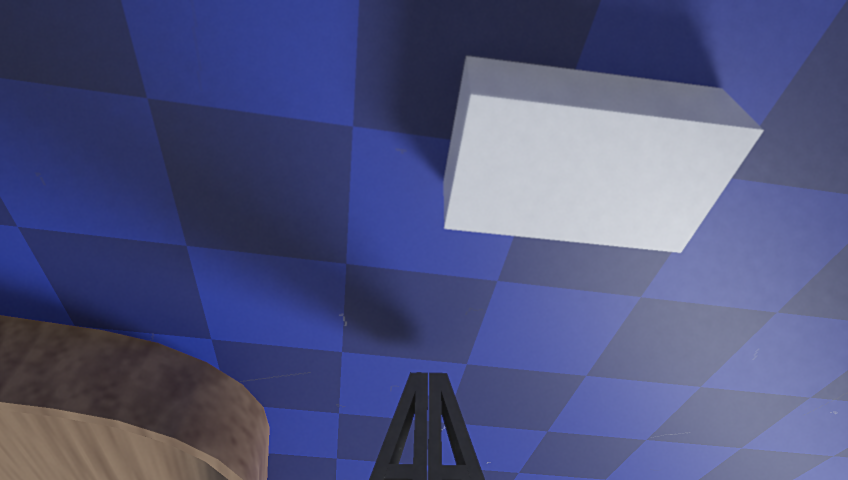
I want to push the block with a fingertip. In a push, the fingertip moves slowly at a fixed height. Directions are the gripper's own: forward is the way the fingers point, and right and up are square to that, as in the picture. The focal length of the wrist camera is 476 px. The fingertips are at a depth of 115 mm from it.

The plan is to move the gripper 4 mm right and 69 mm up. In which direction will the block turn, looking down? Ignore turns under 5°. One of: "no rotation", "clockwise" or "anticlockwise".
clockwise
